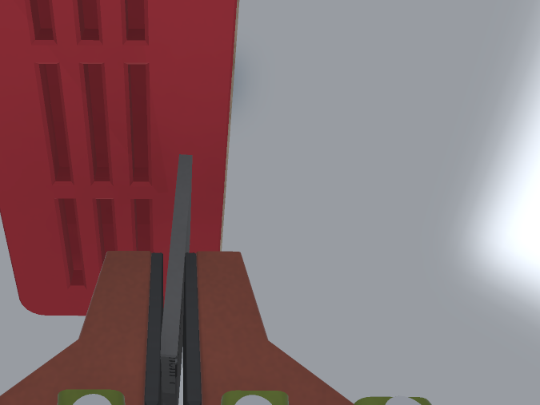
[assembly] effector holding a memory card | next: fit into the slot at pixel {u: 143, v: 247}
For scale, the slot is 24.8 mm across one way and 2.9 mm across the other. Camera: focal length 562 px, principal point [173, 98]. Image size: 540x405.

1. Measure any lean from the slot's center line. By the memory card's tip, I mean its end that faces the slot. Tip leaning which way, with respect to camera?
Toward the camera.

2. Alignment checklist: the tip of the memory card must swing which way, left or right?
left

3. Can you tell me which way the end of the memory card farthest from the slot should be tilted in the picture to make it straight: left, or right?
Right

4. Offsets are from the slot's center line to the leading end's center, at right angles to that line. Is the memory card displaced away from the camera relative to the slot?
No

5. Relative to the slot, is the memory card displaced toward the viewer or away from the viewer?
Toward the viewer

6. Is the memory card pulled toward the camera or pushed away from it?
pulled

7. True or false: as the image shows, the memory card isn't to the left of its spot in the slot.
True
